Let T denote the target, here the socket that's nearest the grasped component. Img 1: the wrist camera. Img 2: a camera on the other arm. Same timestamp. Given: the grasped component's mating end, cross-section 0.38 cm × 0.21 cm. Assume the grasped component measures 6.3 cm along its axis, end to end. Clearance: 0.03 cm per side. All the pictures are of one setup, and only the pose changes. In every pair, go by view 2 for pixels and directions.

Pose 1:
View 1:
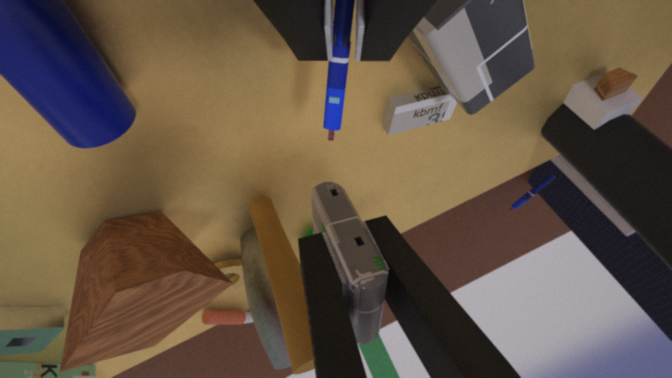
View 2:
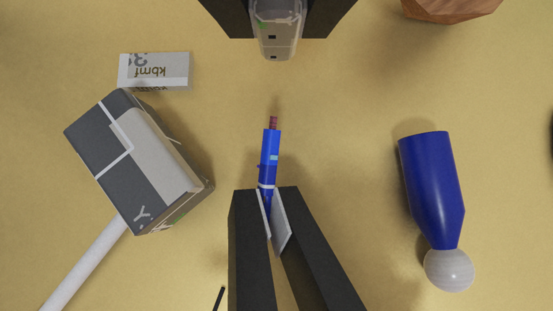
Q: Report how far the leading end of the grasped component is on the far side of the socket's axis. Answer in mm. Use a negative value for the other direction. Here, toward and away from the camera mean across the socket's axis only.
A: +3.0
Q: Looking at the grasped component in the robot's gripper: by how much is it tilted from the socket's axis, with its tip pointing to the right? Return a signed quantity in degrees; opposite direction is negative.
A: +6
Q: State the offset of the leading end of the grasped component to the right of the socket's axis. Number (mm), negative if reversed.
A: +0.1
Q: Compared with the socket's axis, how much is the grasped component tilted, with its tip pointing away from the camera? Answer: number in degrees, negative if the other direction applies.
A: -1
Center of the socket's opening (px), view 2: (273, 57)
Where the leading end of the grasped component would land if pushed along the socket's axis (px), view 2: (273, 58)

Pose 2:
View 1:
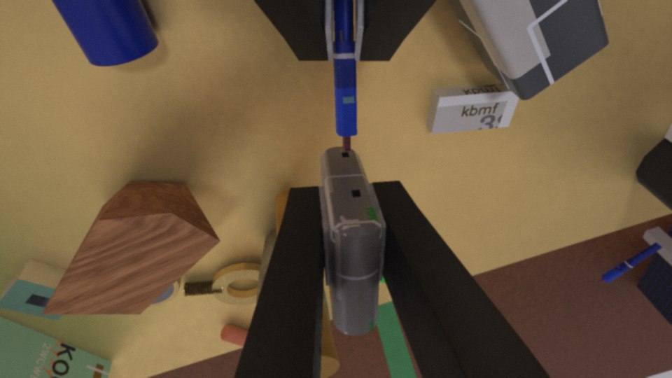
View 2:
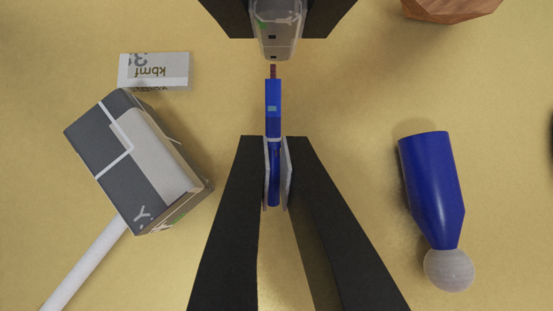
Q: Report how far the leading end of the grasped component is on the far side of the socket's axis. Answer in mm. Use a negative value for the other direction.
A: -4.9
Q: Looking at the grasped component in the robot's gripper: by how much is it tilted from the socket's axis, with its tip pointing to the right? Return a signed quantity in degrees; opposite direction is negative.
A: 0
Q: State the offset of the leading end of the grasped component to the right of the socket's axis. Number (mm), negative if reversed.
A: -0.1
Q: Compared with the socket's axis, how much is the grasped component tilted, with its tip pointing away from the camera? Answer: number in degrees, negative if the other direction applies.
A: -7
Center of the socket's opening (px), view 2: (273, 57)
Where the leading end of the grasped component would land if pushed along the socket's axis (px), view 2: (273, 54)
